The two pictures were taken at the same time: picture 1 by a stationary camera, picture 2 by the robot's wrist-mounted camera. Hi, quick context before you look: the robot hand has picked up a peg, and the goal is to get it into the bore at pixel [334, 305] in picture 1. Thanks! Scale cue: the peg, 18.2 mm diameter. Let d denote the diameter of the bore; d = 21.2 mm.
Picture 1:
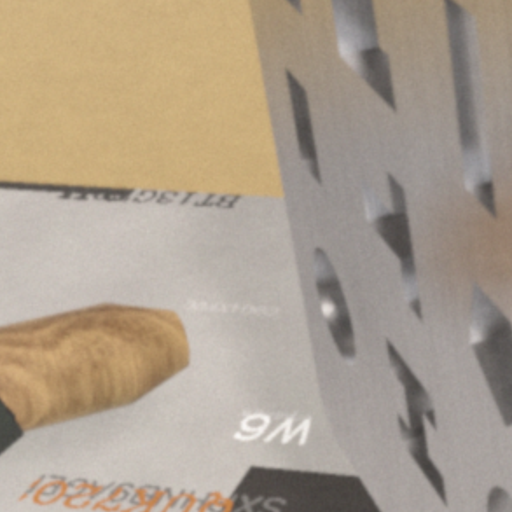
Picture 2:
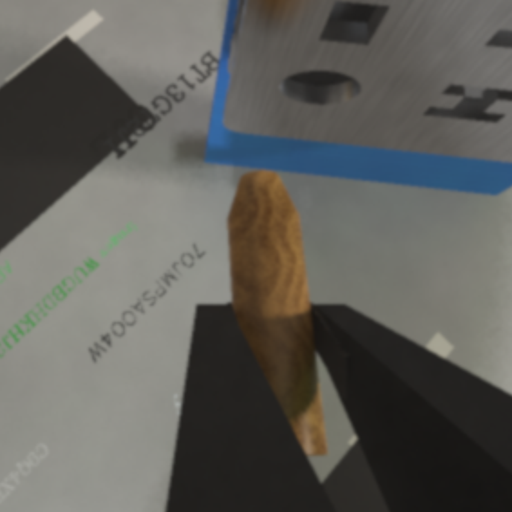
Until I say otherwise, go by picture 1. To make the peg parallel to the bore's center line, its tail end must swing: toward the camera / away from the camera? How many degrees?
away, 9.4°
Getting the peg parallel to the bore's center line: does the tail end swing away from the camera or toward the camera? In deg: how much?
away, 9.4°
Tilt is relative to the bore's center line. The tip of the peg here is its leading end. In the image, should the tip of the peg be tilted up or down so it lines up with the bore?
up
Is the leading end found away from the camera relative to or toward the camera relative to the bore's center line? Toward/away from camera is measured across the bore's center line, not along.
away
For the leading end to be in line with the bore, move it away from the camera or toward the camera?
toward
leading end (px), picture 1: (178, 338)
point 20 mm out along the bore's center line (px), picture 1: (220, 338)
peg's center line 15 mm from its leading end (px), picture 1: (94, 359)
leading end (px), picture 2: (259, 178)
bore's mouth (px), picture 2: (319, 88)
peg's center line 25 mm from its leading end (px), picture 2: (268, 274)
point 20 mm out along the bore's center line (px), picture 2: (318, 159)
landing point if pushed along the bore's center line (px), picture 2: (264, 92)
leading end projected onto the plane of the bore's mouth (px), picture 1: (314, 300)
